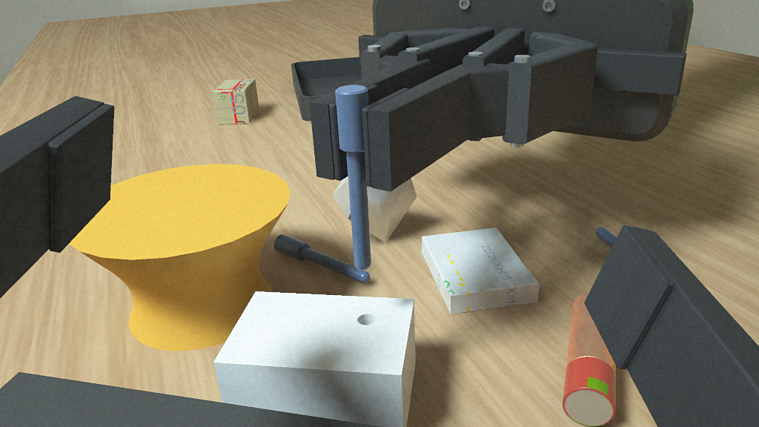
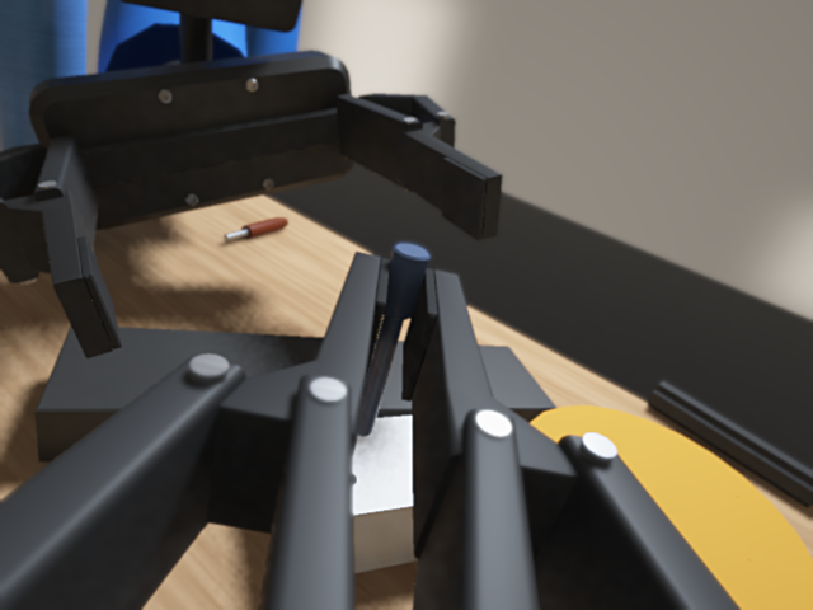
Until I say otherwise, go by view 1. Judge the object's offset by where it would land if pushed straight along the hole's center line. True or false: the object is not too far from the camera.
False
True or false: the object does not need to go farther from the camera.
True
